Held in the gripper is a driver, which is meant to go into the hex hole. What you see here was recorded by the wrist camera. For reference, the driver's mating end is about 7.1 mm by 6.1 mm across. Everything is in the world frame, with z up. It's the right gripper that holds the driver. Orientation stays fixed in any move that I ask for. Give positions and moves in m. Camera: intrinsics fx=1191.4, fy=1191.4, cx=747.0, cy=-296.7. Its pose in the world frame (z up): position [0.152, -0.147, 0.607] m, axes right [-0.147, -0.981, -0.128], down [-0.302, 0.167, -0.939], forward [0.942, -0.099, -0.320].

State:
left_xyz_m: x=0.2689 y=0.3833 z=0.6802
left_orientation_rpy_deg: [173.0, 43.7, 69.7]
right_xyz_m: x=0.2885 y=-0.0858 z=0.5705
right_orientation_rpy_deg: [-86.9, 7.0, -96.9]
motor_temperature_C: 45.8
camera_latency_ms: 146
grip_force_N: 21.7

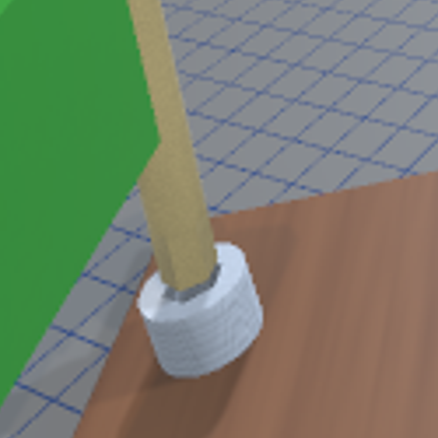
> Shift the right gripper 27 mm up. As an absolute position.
x=0.2885 y=-0.0858 z=0.5975
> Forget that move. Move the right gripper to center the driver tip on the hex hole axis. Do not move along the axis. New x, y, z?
x=0.2882 y=-0.0858 z=0.5705
